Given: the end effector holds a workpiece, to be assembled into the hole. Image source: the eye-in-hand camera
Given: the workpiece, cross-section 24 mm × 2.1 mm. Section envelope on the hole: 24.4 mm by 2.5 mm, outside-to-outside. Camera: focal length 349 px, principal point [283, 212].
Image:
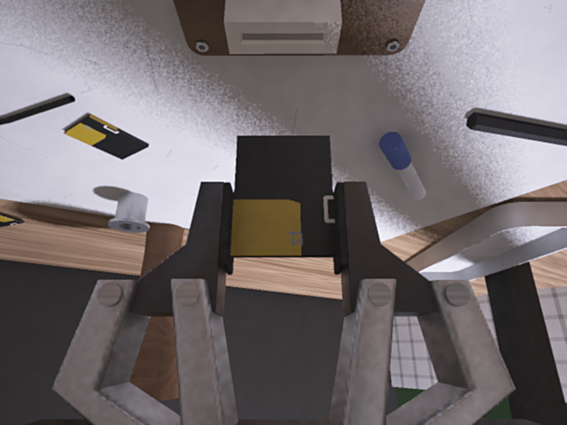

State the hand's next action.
It's lined up and straight, so slide it straight in.
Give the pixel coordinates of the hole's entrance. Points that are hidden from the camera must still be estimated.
[283, 38]
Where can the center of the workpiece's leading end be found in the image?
[283, 137]
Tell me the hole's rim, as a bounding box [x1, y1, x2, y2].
[241, 35, 324, 42]
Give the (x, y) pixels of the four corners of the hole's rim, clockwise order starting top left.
[241, 35], [324, 35], [323, 42], [242, 42]
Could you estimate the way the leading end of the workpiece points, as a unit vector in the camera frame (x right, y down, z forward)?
[0.00, -0.93, 0.36]
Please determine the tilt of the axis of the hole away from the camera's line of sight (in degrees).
43°
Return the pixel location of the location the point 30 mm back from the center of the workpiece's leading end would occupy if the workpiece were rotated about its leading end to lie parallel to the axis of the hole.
[283, 248]
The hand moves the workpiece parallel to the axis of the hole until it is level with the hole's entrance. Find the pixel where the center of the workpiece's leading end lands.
[283, 38]
